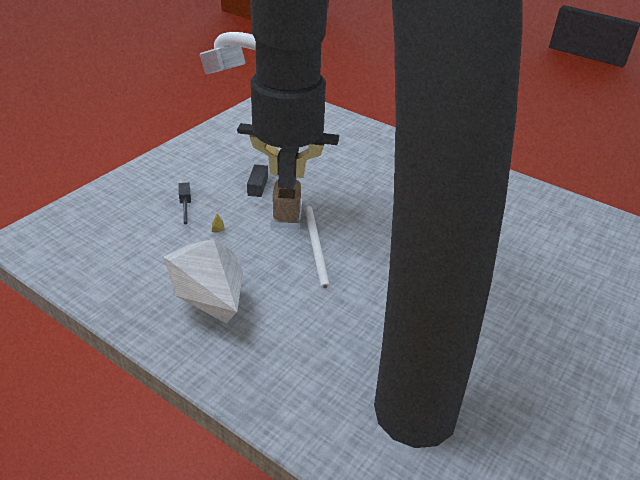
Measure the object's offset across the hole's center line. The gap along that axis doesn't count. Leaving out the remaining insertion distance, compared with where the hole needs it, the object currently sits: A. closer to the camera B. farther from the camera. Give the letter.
B
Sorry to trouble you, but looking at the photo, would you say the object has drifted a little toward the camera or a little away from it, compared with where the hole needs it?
away
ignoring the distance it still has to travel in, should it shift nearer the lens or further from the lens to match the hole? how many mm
nearer the lens, 6 mm
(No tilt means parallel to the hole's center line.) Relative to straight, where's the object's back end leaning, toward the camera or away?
It's leaning away from the camera.
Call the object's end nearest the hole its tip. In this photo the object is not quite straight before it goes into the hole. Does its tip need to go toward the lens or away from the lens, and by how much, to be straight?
Away from the lens, 5.0°
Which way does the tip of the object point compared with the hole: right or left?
Left
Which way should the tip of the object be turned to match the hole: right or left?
Right
